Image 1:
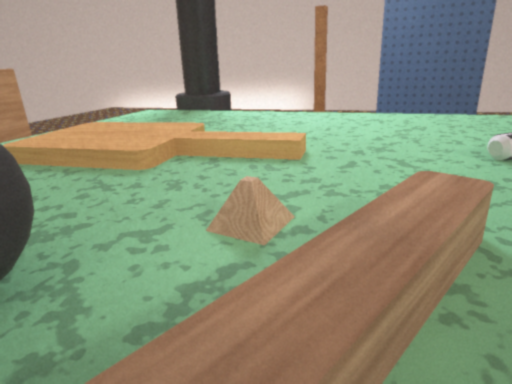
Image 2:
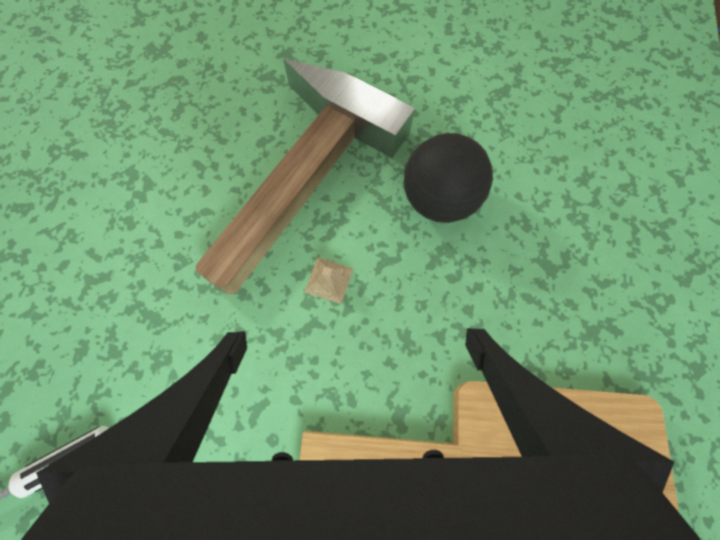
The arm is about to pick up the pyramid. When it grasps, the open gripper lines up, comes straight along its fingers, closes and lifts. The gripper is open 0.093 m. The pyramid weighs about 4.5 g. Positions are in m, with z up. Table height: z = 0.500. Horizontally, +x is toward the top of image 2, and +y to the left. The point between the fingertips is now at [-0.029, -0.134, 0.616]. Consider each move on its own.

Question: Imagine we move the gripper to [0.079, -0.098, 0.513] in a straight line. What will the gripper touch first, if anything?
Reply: The hammer

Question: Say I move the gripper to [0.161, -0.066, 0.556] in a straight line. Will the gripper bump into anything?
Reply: No

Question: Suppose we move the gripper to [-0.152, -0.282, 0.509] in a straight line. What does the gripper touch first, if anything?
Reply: The cutting board

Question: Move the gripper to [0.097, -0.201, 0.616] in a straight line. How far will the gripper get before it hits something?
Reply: All the way

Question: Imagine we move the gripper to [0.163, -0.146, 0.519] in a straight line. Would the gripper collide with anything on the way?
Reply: Yes.
